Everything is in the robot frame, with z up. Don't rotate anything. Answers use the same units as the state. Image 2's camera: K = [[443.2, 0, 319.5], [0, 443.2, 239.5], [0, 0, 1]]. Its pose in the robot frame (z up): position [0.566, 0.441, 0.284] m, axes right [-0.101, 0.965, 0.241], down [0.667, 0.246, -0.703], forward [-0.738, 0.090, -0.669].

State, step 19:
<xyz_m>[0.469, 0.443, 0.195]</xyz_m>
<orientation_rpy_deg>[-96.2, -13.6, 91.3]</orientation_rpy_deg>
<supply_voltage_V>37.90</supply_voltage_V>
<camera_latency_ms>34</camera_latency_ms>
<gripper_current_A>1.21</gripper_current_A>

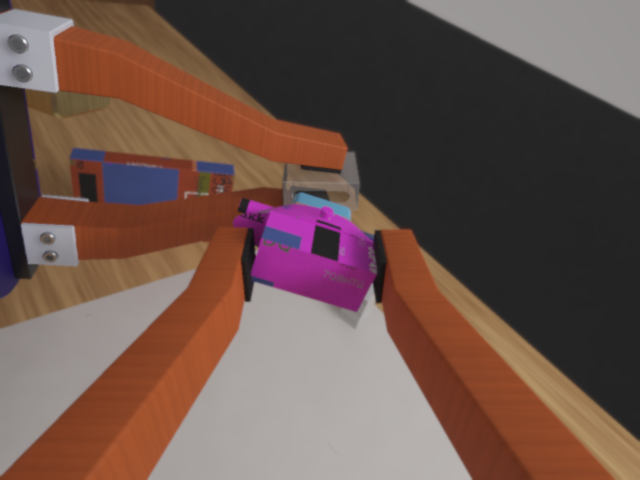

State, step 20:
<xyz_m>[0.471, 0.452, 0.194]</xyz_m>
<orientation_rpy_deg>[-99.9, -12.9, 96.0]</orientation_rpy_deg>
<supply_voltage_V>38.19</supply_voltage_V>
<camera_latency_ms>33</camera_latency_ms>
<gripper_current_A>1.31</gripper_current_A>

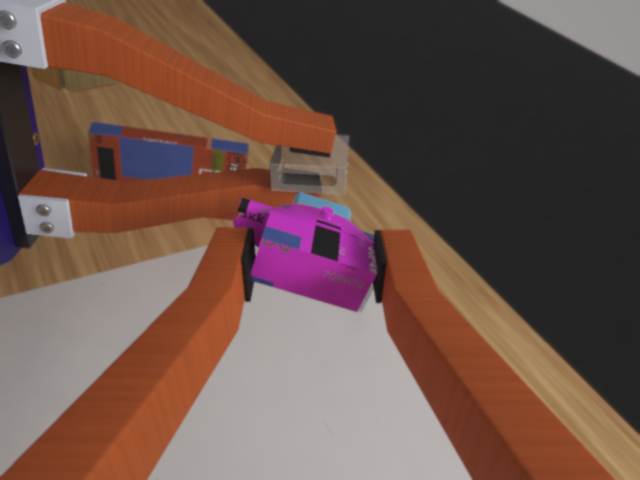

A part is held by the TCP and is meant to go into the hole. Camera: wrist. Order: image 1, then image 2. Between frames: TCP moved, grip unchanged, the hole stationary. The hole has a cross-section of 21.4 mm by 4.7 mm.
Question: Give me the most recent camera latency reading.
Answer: 33 ms
